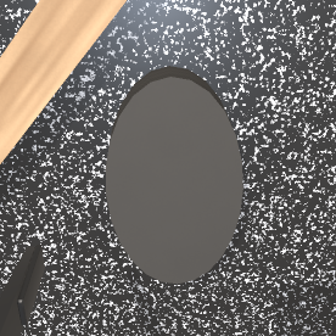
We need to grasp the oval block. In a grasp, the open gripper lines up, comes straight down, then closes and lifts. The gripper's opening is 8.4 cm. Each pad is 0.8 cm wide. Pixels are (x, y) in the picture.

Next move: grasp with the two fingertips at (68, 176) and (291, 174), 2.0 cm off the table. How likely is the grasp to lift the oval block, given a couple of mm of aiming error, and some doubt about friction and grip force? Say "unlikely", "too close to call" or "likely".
unlikely
